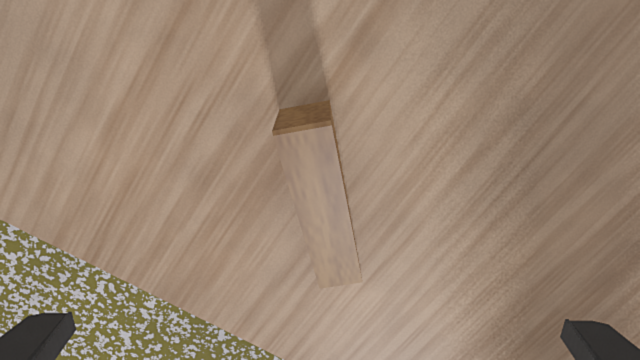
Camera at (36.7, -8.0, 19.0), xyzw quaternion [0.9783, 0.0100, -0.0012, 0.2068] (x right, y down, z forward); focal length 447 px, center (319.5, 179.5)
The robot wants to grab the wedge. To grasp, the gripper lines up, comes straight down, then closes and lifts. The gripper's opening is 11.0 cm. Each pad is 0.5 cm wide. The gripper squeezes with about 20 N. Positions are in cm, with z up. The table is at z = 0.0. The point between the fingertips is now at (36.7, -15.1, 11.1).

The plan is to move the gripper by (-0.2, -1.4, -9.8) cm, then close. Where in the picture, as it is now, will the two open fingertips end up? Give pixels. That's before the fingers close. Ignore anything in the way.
(189, 190) and (440, 193)

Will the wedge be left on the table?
No.
